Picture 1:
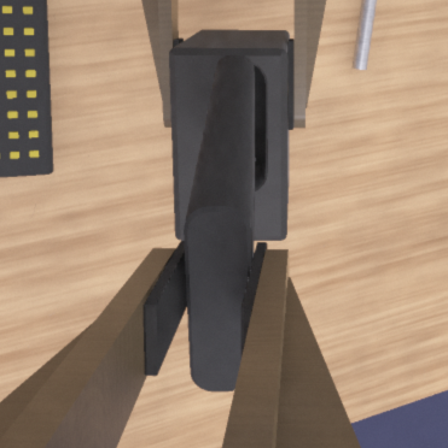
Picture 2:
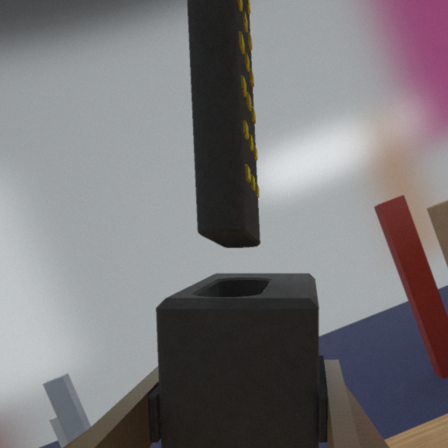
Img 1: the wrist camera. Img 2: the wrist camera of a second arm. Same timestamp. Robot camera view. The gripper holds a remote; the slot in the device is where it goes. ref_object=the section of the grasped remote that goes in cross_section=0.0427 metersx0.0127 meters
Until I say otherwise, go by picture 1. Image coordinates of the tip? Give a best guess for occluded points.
(236, 115)
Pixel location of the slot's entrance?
(240, 128)
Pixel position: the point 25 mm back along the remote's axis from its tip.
(233, 141)
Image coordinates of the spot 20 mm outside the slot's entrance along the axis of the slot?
(236, 141)
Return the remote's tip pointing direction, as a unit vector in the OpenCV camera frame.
[-0.07, -0.35, 0.93]
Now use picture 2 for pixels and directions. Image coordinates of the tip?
(232, 241)
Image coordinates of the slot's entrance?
(236, 285)
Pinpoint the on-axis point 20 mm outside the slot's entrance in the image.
(235, 221)
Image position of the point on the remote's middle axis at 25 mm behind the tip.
(229, 156)
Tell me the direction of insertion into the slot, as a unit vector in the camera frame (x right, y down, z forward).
[0.00, 0.99, 0.12]
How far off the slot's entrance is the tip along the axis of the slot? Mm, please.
14 mm
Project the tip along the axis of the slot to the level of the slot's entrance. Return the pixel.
(233, 288)
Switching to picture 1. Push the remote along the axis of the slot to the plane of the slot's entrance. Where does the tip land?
(239, 107)
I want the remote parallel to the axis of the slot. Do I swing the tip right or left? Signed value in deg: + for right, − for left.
2.7
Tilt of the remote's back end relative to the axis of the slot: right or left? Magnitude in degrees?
right, 2.7°
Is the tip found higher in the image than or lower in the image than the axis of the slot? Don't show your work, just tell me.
higher
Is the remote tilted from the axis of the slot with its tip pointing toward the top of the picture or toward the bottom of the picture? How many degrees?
up, 7.8°
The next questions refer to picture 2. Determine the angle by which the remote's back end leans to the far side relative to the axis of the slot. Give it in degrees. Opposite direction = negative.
8.1
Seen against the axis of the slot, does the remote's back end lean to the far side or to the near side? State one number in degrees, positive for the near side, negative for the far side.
-8.1
